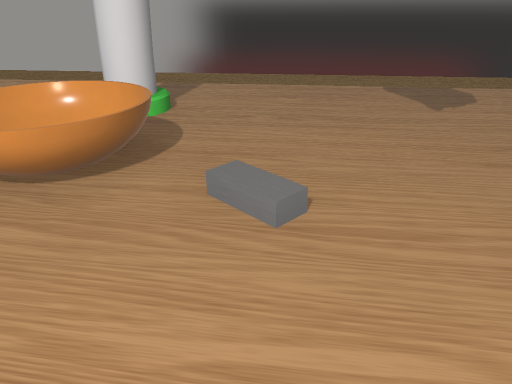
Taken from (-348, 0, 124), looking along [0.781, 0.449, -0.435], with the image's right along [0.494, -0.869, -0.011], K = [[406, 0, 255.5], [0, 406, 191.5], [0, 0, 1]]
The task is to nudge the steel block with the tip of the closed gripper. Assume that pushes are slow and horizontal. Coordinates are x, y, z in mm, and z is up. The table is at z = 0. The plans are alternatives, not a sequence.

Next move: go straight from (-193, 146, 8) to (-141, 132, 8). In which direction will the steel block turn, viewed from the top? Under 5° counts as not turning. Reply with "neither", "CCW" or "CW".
CW

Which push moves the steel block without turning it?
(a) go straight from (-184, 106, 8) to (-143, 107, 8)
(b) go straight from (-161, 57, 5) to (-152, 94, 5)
(b)

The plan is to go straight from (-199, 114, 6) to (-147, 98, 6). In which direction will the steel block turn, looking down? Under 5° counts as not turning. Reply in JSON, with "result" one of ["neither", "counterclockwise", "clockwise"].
{"result": "counterclockwise"}

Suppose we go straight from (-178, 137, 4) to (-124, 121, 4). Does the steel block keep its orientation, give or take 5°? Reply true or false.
false

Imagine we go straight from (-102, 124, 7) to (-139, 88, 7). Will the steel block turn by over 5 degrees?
Yes

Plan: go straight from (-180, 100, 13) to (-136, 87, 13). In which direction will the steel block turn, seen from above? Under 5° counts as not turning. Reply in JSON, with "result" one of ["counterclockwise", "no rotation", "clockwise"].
{"result": "counterclockwise"}

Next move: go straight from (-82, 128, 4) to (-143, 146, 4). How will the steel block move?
It slides, and turns counterclockwise by about 50° (seen from above).

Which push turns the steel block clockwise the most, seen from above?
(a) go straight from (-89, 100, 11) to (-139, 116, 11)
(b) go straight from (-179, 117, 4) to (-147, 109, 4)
(a)

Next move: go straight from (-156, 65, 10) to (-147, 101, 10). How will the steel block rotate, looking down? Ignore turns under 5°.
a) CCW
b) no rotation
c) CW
b

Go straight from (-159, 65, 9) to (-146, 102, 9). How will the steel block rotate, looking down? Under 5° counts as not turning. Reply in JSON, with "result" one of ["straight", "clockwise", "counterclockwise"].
{"result": "straight"}

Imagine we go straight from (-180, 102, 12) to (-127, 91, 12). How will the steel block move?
It slides, and turns counterclockwise by about 55° (seen from above).
